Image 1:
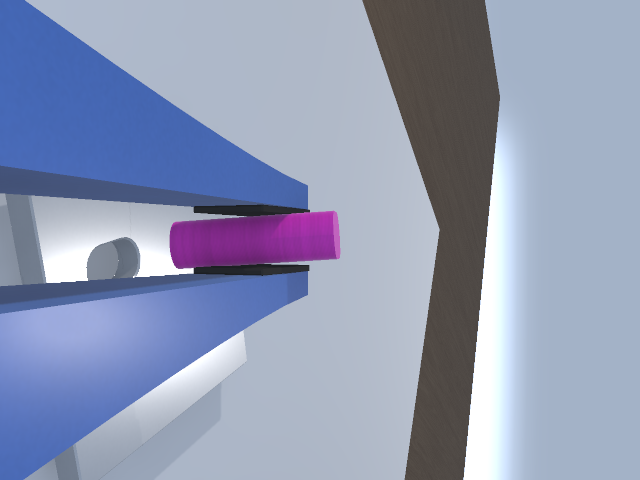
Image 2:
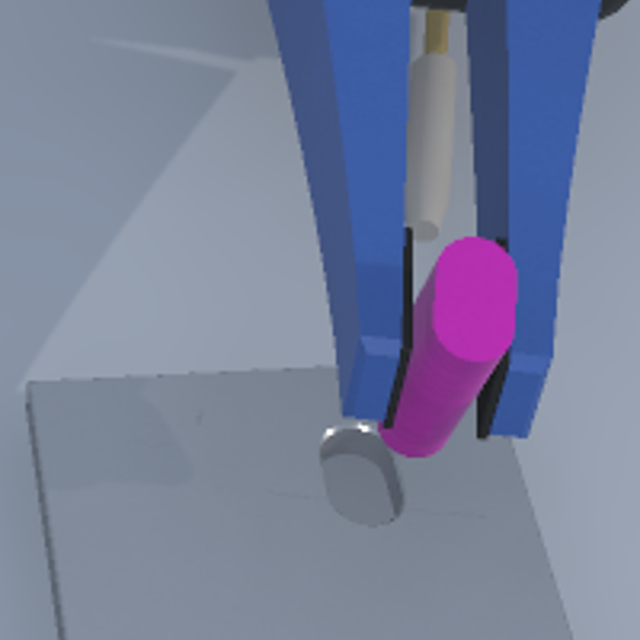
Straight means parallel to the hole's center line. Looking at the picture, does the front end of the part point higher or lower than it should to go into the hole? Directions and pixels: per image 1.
lower
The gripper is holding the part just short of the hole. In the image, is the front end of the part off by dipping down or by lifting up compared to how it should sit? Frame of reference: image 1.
down
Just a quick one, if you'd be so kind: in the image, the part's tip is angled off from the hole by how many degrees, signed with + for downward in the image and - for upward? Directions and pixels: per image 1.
+4°
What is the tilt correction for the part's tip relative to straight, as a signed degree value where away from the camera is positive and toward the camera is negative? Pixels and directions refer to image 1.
+17°
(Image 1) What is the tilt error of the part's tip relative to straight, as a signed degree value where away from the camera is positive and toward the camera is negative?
-17°
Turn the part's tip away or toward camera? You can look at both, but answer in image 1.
away
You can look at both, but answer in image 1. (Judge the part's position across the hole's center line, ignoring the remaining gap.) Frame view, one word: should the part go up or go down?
down
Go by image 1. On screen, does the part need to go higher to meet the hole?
No
